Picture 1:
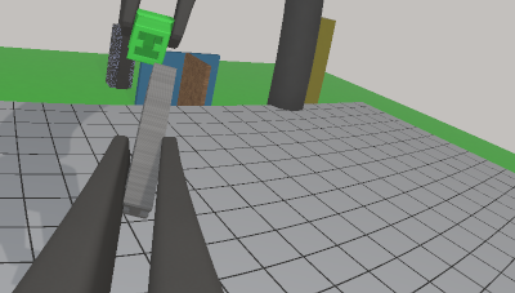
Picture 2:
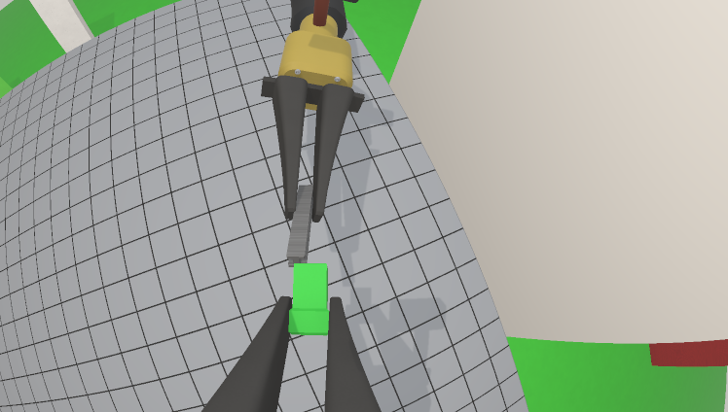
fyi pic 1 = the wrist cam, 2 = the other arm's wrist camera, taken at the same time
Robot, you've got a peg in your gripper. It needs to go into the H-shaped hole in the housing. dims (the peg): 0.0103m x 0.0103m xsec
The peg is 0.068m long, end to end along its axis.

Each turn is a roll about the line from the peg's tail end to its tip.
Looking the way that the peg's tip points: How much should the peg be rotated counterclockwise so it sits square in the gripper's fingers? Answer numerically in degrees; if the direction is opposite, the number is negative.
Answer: 15

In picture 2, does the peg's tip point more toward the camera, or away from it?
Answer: toward

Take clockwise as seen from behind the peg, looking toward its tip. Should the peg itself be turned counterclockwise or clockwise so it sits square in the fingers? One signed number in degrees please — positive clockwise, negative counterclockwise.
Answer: -15

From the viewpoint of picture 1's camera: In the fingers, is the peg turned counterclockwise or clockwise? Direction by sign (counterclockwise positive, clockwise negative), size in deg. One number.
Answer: -15

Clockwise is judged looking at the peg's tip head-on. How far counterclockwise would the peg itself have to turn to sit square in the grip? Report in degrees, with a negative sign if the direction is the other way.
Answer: -15

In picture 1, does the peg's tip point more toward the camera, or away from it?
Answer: away
